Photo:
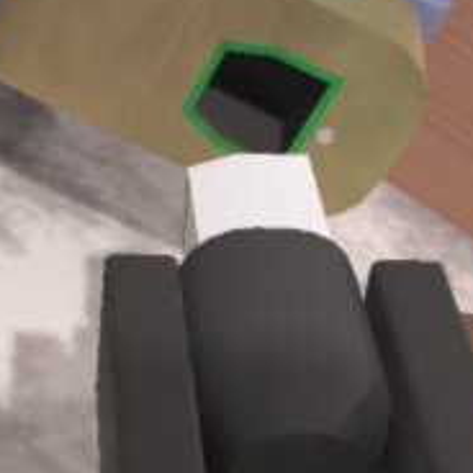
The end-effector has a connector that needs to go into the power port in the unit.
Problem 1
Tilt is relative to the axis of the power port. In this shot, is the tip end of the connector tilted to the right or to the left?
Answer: It's tilted to the left.
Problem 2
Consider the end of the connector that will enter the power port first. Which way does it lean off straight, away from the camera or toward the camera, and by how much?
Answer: Toward the camera, 3.2°
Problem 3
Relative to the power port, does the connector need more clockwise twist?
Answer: Yes.
